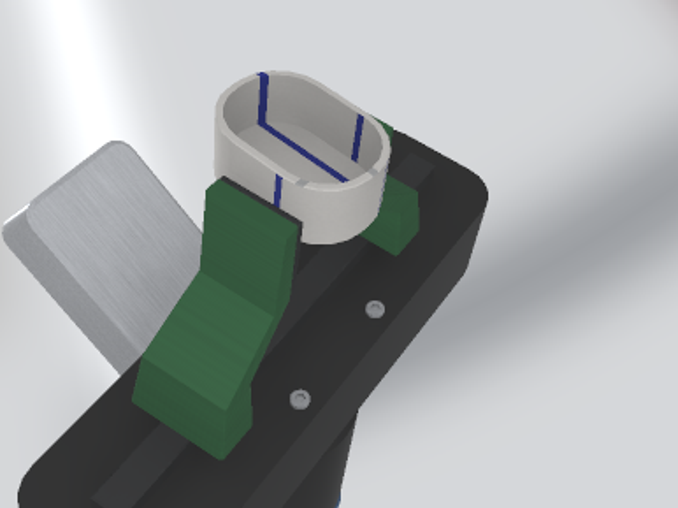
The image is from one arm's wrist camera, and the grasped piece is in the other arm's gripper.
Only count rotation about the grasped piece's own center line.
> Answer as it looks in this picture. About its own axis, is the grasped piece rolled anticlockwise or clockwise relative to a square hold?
Clockwise
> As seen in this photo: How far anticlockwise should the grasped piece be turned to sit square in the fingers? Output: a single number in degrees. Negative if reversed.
7
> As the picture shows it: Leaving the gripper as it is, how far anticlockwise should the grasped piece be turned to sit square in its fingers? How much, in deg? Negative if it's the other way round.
7
